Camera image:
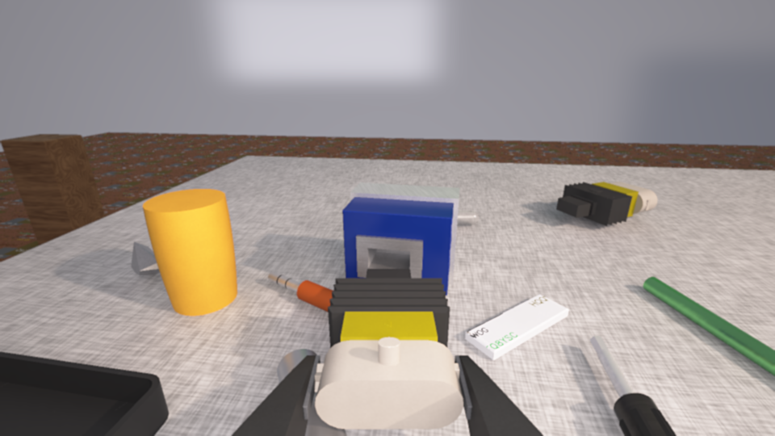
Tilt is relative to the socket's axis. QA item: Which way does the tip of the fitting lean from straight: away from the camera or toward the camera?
The tip leans 5° away from the camera.

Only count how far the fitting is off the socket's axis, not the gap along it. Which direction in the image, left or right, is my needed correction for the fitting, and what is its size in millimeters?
Left, 3.5 mm

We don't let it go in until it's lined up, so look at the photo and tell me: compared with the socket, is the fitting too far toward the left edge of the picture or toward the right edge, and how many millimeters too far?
Toward the right edge, 3.5 mm

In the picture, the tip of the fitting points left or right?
left

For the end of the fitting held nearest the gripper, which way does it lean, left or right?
right
